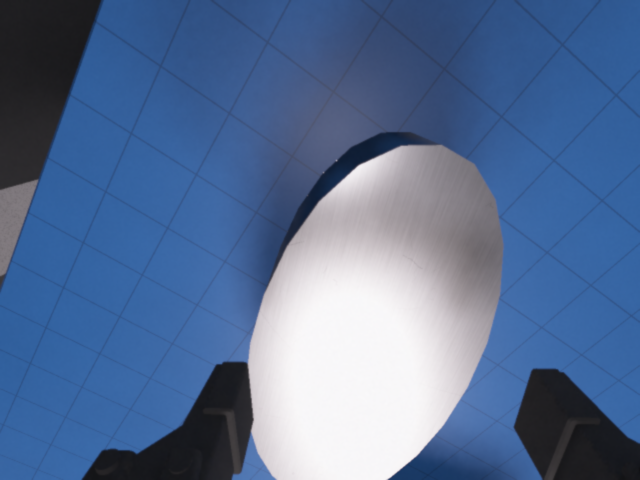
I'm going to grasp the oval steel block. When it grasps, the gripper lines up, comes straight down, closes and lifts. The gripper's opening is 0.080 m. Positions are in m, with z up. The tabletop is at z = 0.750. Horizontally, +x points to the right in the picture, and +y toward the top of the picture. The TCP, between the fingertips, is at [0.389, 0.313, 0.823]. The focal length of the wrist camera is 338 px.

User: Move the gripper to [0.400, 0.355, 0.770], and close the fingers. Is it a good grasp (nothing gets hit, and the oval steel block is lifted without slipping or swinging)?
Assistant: No.

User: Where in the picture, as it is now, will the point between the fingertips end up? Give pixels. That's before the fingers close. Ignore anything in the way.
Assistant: [399, 206]

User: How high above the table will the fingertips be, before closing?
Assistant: 0.020 m

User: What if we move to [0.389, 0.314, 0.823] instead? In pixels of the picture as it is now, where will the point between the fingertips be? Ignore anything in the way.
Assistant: [385, 393]

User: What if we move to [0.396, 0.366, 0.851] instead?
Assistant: [477, 292]

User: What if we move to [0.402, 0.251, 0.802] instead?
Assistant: [397, 462]
